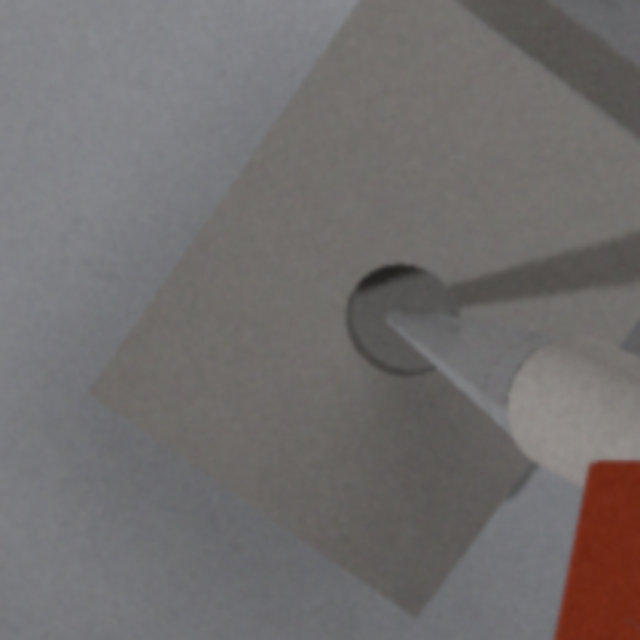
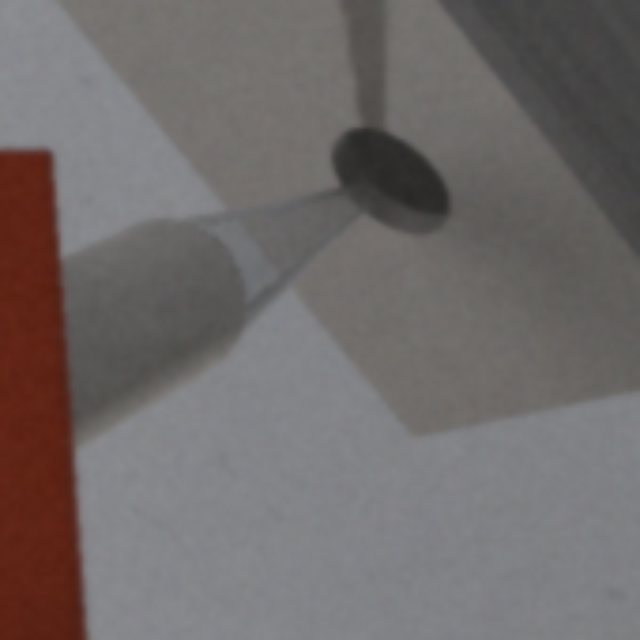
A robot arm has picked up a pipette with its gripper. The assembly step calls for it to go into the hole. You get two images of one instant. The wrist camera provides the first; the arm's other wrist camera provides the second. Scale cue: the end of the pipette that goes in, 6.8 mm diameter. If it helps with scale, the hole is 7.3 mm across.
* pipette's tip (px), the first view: [397, 316]
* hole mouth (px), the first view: [403, 320]
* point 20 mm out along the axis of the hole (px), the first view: [327, 396]
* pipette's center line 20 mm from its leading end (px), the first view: [533, 384]
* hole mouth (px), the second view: [390, 181]
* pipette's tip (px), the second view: [364, 195]
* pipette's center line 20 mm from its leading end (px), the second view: [212, 275]
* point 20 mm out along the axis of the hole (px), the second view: [179, 433]
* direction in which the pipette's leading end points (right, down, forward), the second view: [0.49, -0.21, 0.84]
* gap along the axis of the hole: 1.6 mm
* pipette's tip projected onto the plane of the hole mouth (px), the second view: [380, 176]
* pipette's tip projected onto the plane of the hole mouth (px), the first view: [402, 310]
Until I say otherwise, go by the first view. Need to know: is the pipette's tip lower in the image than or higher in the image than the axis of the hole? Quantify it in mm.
higher, 0.6 mm
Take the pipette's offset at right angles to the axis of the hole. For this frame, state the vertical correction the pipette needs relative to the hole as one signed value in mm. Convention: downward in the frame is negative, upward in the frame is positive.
-0.6 mm
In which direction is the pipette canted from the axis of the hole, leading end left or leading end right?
left
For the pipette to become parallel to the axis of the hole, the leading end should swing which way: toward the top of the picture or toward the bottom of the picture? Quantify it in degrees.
down, 1°
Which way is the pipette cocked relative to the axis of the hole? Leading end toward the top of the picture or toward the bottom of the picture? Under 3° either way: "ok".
ok
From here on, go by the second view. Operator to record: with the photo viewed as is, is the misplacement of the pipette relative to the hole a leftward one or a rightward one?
Leftward
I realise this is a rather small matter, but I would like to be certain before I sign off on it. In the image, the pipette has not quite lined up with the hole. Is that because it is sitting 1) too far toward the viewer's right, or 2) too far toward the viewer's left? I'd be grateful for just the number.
2
